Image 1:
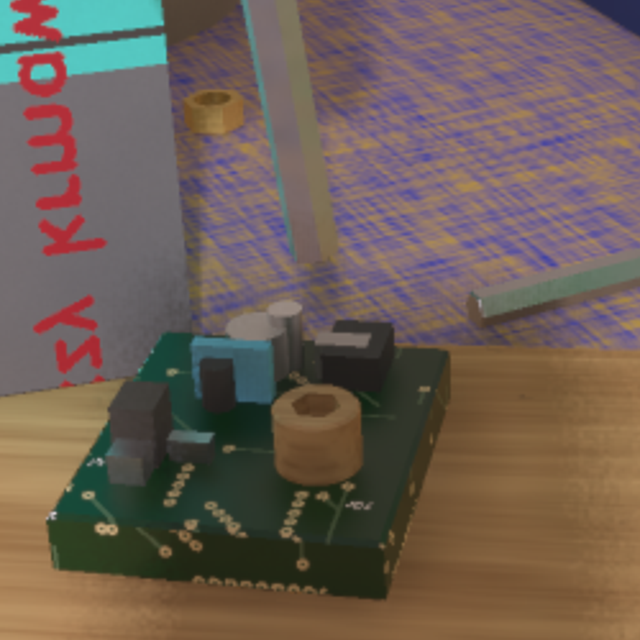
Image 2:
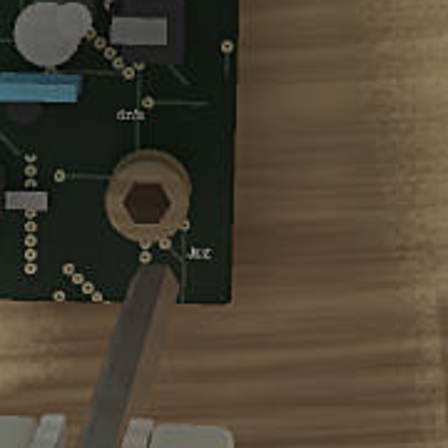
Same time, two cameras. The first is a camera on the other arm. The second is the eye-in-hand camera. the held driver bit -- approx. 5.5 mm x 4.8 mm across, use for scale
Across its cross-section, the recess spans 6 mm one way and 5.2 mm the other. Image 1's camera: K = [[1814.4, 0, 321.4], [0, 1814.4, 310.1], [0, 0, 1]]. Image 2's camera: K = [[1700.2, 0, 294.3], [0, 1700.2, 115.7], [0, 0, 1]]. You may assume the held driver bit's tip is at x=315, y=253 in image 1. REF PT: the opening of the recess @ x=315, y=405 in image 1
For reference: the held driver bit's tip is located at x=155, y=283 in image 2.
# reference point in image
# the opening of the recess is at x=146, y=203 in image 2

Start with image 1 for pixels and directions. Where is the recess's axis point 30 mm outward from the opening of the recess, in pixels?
x=300, y=162
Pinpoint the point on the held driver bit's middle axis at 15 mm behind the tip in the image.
x=292, y=130
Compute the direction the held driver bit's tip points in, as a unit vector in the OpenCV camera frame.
[0.15, 0.83, 0.54]
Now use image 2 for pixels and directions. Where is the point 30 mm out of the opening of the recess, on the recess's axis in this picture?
x=133, y=272
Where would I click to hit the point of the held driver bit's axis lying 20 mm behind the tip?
x=130, y=364
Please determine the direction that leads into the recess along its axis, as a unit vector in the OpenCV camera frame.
[-0.04, -0.19, 0.98]
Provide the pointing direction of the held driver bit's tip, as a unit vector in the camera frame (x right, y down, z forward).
[0.04, -0.30, 0.95]
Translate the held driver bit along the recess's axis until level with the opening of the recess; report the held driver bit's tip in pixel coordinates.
x=162, y=234
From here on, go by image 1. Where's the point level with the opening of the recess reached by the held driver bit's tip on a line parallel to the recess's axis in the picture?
x=325, y=423
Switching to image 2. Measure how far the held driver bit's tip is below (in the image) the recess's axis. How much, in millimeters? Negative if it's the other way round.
4
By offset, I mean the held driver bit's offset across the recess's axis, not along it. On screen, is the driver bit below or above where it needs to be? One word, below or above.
below
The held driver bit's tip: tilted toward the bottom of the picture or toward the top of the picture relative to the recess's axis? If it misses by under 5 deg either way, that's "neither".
up
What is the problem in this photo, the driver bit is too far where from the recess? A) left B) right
B
